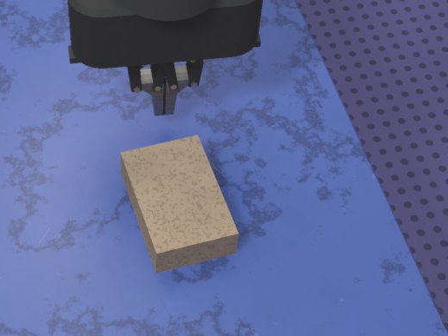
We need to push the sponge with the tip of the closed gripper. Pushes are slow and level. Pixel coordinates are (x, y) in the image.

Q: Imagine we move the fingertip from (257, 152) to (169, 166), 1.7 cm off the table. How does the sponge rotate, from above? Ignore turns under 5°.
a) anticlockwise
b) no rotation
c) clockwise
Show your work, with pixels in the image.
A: In the image, it goes mostly left.
The center of mass is at (177, 202).
The push's line passes above the center of mass.
Pushing left, above the center of mass, turns it counterclockwise.
Answer: a
